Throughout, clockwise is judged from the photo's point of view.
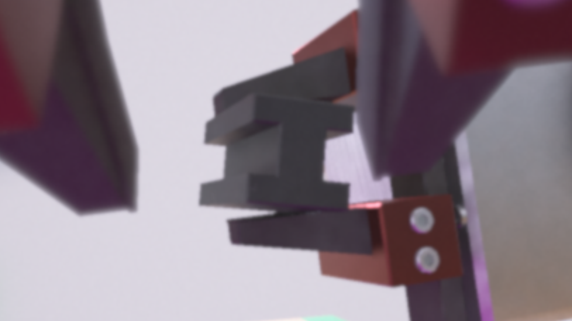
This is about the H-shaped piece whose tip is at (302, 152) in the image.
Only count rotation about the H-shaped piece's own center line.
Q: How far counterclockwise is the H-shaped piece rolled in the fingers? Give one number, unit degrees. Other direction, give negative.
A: -12
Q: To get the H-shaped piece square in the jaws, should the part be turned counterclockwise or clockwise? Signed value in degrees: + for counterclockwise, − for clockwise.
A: 12
